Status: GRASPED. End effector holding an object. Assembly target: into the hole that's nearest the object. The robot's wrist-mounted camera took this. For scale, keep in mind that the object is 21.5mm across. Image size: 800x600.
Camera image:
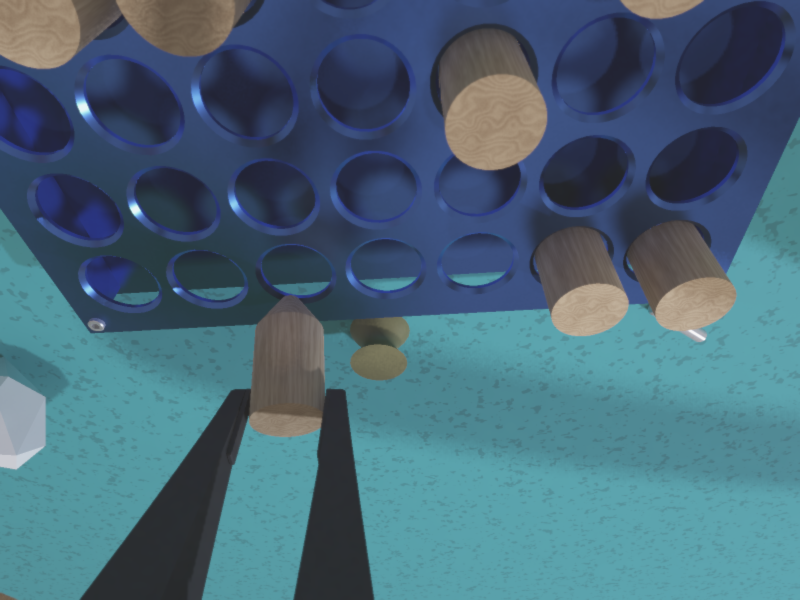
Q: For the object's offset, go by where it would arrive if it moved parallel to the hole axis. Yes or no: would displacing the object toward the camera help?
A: Yes
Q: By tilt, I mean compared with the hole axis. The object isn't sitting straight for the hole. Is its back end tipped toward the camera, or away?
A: Away
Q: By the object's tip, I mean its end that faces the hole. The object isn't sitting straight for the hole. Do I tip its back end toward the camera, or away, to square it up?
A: Toward
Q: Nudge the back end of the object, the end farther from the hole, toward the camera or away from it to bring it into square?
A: Toward the camera
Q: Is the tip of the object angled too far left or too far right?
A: Too far left
